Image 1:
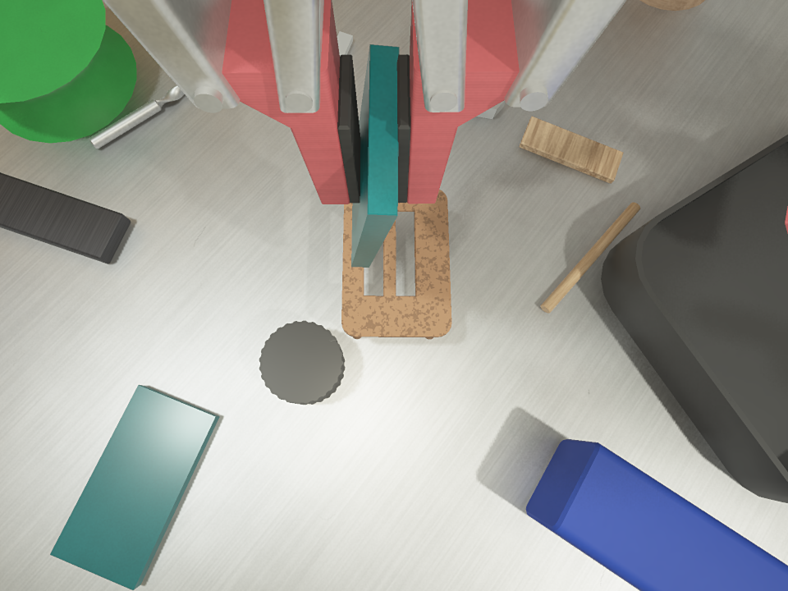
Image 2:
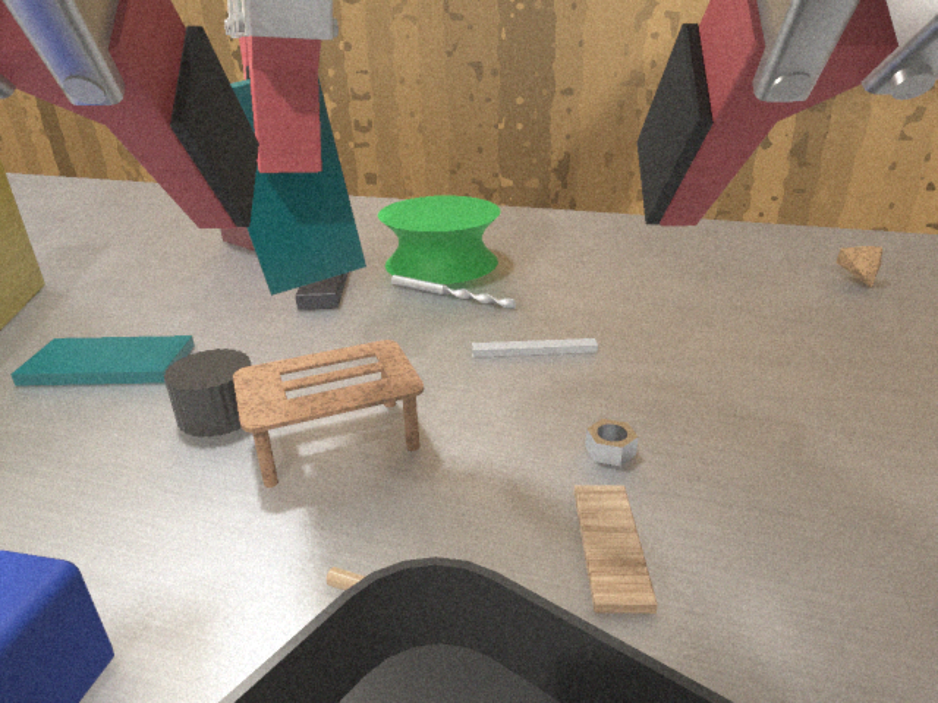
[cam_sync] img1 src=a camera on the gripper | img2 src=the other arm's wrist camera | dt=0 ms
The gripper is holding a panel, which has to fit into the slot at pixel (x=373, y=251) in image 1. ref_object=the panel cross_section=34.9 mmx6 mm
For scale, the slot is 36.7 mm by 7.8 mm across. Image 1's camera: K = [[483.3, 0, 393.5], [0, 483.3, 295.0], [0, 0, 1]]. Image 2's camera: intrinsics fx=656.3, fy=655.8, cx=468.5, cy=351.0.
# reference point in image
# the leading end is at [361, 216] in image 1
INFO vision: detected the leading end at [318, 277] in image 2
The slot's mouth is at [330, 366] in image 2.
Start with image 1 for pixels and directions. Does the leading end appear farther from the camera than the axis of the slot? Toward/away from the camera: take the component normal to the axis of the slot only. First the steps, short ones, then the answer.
Image 1: leading end at [361, 216], slot at [373, 251]
Image 2: leading end at [318, 277], slot at [330, 366]
Let g be the gap along the axis, d the offset away from image 1's camera, and s the offset to the right in image 1
s ≈ -4.7 mm
In image 1 it looks 11.7 mm out along the axis: 0.33 g + 0.94 d + 0.03 s = 11.7
In image 2 it looks 32.0 mm out along the axis: 0.88 g + 0.07 d - 0.48 s = 32.0
Solving: g = 33.7 mm, d = 0.8 mm
=> Yes
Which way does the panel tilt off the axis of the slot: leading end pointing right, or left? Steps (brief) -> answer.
Leading end at [361, 216]
50 mm back along its center line: [375, 162]
If it were straight, that would be at [357, 132]
The difference has a component of 17.1 px right
At about 4.24 px/mm, that's 17.1 / 4.24 = 4.0 mm
Its rear end leans asin(4.0 / 50) = 5° that way, so its leading end points left
=> Left
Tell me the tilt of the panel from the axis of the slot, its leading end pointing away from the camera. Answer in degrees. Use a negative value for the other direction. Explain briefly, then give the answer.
Leading end at [361, 216]
50 mm back along its center line: [375, 162]
If it were straight, that would be at [357, 132]
The difference has a component of 28.3 px closer to the camera
At about 3.8 px/mm, that's 28.3 / 3.8 = 7.4 mm
Its rear end leans asin(7.4 / 50) = 9° that way, so its leading end points farther from the camera
=> 9
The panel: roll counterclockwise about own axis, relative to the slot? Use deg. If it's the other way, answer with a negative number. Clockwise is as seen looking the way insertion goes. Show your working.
Across its leading end, its midline runs from [352, 215] to [369, 216]
Matched to the slot, that would run from [352, 215] to [369, 216]
So it's rolled about 0°
=> 0
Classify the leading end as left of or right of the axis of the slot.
Left
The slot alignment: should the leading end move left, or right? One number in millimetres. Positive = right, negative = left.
4.7
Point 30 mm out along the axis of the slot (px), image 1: [374, 222]
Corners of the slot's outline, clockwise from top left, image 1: [364, 209], [383, 209], [383, 295], [363, 295]
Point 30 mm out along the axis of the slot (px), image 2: [319, 292]
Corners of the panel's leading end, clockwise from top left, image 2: [268, 288], [362, 260], [366, 267], [271, 296]
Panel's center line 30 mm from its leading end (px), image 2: [294, 199]
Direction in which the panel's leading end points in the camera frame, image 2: [0.13, 0.80, 0.59]
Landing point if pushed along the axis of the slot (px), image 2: [329, 360]
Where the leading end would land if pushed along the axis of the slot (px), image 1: [362, 249]
